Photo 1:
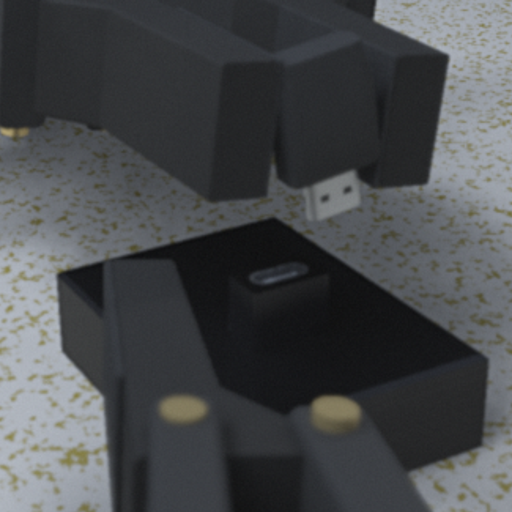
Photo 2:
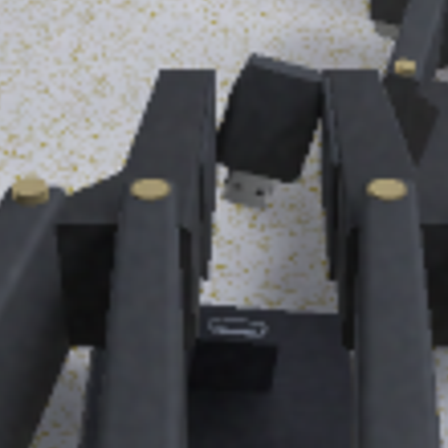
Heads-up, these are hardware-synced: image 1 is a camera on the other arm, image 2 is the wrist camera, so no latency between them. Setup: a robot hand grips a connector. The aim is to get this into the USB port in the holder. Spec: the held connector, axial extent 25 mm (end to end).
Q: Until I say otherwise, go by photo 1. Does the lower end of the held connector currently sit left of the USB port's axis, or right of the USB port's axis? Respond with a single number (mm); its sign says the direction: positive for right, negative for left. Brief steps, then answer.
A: Leading end at (333, 211), USB port at (279, 273)
Gap along the axis ≈ 15.8 mm
Pushed straight in, it lands at (331, 309)
Its miss has a component of 53.0 px right
Scale that way ≈ 6.74 px/mm
Offset = 53.0 / 6.74 = 7.9 mm
So: +7.9
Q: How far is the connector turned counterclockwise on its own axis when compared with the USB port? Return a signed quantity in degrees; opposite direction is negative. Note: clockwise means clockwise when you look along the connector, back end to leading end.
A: -3
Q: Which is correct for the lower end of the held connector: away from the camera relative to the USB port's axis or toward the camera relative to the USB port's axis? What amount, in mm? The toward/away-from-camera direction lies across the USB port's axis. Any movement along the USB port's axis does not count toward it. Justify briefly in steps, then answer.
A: Photo 1: leading end at (333, 211), USB port at (279, 273)
Photo 2: leading end at (243, 203), USB port at (237, 327)
Let g be the gap along the axis, d the offset away from photo 1's camera, and s the offset to the right in photo 1
s ≈ 7.9 mm
In photo 1 it looks 9.0 mm out along the axis: 0.89 g + 0.46 d - 0.01 s = 9.0
In photo 2 it looks 20.6 mm out along the axis: 0.81 g - 0.53 d + 0.27 s = 20.6
Solving: g = 15.8 mm, d = -10.8 mm
So: Toward, 10.8 mm
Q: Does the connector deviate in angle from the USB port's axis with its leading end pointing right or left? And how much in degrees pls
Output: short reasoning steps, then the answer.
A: Leading end at (333, 211)
20 mm back along its center line: (318, 83)
If it were straight, that would be at (337, 77)
The difference has a component of 18.4 px left
At about 7.54 px/mm, that's 18.4 / 7.54 = 2.4 mm
Its back end leans asin(2.4 / 20) = 7° that way, so its leading end points right
So: Right, 7°
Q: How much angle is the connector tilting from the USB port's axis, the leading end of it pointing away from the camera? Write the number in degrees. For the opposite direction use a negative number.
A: +5
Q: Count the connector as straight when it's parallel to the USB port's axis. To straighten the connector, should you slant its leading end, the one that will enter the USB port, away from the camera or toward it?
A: toward
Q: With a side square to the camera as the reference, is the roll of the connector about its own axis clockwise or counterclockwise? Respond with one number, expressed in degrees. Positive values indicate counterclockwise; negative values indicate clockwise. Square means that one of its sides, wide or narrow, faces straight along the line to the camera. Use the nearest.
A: +28
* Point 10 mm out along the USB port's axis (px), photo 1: (279, 215)
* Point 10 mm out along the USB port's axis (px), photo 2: (244, 277)
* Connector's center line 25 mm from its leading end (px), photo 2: (286, 69)
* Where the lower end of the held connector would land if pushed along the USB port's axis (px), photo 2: (232, 280)
